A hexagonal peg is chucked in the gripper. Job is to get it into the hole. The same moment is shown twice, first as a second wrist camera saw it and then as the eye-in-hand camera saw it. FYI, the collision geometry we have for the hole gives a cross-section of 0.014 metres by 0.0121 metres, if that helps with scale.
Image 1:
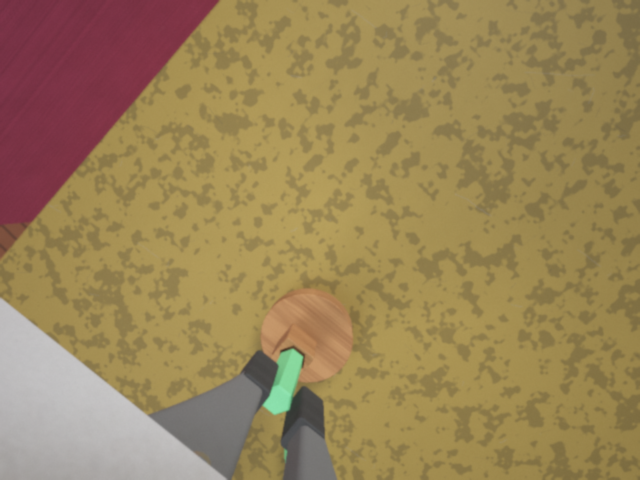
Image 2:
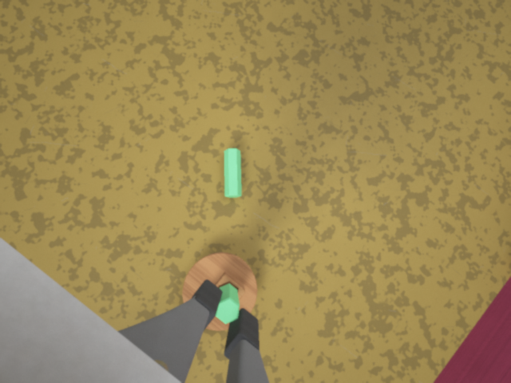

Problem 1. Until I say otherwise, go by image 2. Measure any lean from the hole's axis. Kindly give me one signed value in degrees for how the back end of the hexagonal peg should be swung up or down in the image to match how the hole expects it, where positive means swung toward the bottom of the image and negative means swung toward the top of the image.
-2°
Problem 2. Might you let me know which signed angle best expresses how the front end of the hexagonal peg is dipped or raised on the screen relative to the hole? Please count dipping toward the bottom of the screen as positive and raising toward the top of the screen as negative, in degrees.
-2°
